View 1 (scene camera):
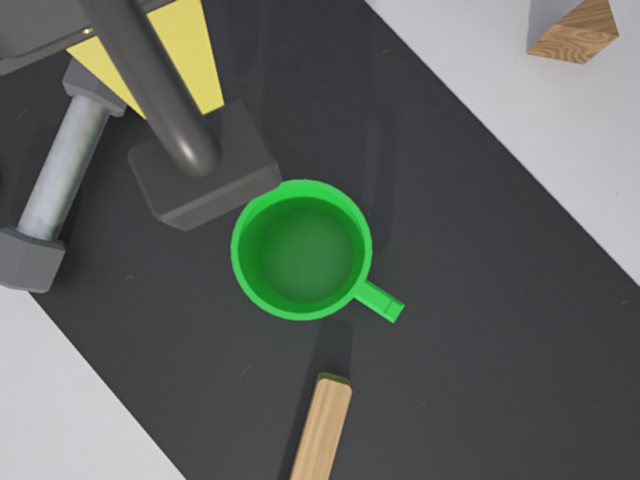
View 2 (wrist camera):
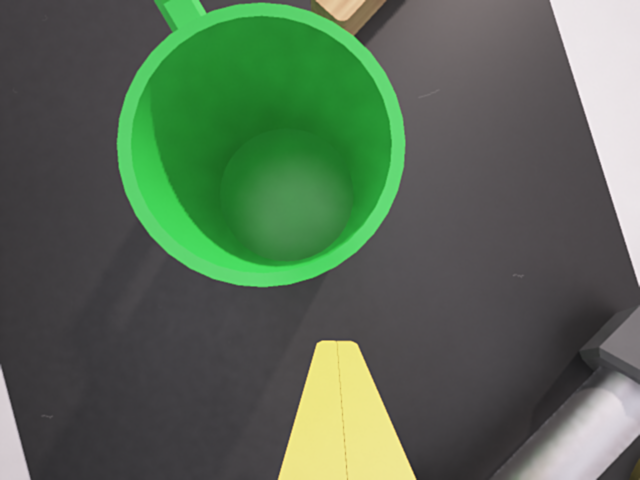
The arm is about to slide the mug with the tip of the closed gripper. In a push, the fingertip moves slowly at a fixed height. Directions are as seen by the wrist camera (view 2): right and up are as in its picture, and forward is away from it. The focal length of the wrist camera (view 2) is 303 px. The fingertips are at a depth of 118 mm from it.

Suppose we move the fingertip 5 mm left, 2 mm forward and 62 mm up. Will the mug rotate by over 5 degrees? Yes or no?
Yes
